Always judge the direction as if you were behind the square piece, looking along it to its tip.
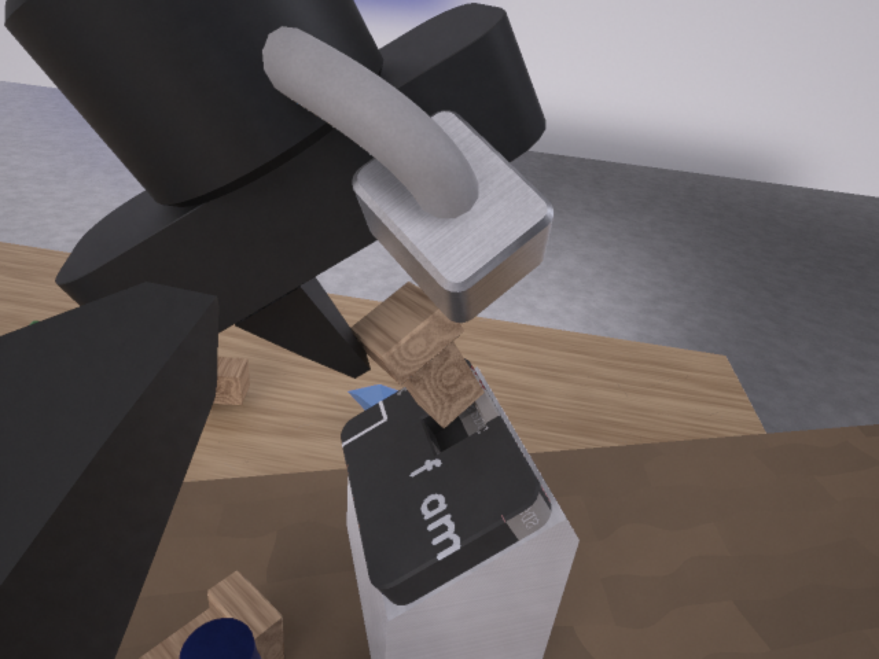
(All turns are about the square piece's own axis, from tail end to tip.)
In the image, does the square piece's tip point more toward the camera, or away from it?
Away

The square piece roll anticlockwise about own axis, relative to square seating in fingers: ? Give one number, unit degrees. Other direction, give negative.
+17

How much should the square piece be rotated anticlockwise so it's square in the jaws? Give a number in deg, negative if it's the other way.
-17
